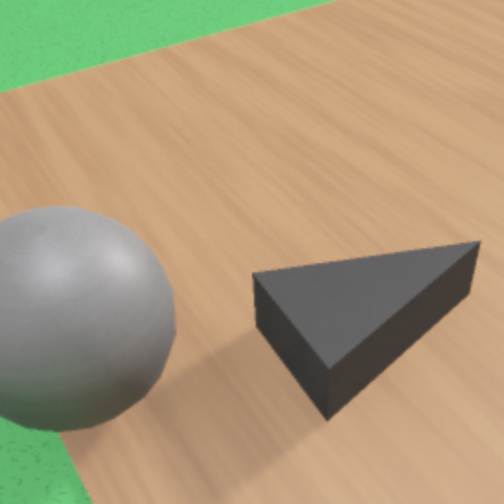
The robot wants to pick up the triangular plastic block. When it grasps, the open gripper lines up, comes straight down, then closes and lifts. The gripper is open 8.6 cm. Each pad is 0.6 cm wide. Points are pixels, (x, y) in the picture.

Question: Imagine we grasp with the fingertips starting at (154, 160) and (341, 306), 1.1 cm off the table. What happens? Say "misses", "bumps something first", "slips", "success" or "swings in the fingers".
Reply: bumps something first
